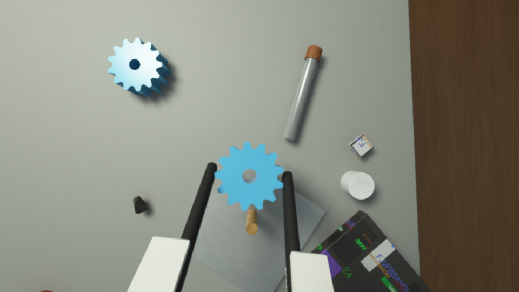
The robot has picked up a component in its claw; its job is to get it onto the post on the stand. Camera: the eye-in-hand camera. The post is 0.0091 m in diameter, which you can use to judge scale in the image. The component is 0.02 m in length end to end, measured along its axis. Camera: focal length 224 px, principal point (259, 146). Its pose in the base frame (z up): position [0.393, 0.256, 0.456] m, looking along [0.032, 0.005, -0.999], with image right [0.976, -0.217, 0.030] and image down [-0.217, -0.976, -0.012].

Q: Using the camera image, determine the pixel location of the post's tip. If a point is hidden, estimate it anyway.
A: (251, 229)
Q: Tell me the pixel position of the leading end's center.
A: (249, 173)
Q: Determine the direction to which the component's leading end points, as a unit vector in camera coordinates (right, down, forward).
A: [-0.03, 0.01, 1.00]
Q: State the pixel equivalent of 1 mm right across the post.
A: 1.3
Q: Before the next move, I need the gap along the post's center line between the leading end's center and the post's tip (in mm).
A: 2.9 mm
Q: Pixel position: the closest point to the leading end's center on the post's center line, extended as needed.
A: (251, 230)
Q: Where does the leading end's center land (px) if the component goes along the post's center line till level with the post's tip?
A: (250, 172)
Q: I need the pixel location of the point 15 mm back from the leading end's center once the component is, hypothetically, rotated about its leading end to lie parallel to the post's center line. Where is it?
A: (249, 175)
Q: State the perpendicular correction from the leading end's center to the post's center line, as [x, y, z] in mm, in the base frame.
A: [-8.0, -42.3, 0.0]
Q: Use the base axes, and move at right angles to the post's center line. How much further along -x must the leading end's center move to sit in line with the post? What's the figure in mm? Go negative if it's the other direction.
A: 8.0
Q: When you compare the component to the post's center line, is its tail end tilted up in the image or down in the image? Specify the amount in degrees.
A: 0°
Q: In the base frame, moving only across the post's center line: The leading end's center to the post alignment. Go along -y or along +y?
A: -y
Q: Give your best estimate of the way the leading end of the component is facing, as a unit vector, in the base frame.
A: [0.00, 0.00, -1.00]
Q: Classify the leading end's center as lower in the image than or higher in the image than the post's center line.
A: Higher
